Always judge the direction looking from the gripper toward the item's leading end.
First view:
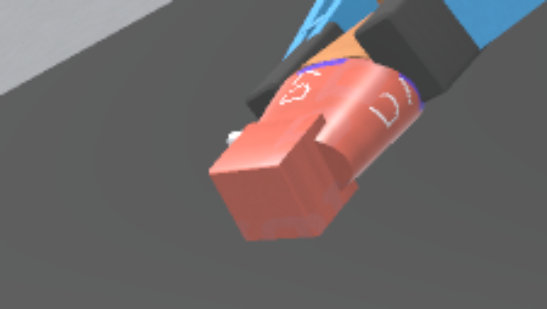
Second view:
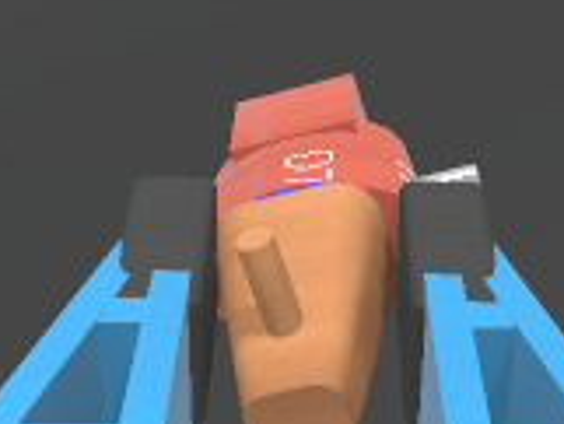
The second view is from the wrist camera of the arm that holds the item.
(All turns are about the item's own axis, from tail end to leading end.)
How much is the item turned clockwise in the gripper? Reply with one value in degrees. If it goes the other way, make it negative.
-17.4
